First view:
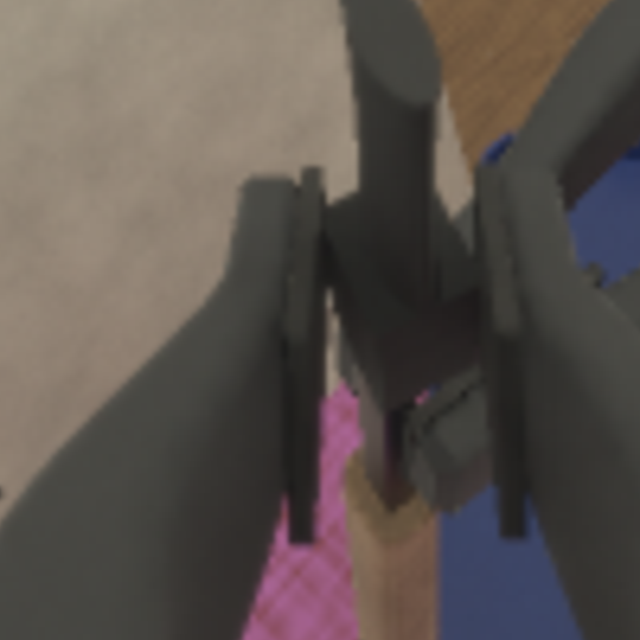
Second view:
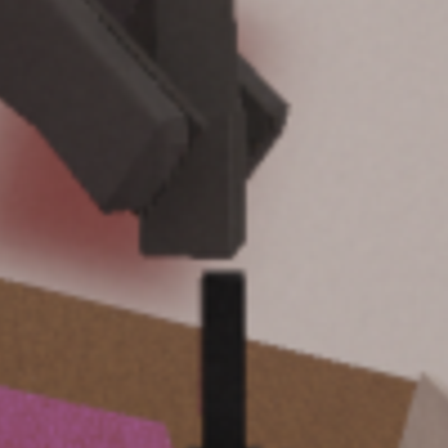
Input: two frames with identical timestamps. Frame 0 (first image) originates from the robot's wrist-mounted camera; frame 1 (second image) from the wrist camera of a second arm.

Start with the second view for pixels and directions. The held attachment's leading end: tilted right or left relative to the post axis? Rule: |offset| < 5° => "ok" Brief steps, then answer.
Leading end at [194, 250]
30 mm back along its center line: [194, 29]
If it were straight, that would be at [193, 29]
The difference has a component of 1.2 px right
At about 7.34 px/mm, that's 1.2 / 7.34 = 0.2 mm
Its rear end leans asin(0.2 / 30) = 0° that way
So: ok

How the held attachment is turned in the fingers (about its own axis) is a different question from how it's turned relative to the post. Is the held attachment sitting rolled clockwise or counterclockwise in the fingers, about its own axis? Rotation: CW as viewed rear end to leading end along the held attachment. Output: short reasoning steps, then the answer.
Across its leading end, its midline runs from [149, 248] to [240, 252]
Square in the fingers, that would run from [158, 244] to [232, 256]
So it's rolled about 25° counterclockwise
So: Counterclockwise
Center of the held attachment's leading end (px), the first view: [402, 328]
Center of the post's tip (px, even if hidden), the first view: [381, 305]
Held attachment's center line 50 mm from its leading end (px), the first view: [391, 68]
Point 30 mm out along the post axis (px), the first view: [375, 166]
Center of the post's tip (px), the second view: [223, 270]
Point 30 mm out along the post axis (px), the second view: [222, 49]
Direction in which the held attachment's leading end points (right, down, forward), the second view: [0.00, 1.00, -0.03]
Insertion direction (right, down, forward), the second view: [0.00, 1.00, -0.02]
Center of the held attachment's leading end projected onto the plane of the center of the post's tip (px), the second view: [194, 270]
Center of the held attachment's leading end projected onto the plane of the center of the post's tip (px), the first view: [403, 339]

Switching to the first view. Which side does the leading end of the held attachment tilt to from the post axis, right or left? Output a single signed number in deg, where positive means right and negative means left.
0
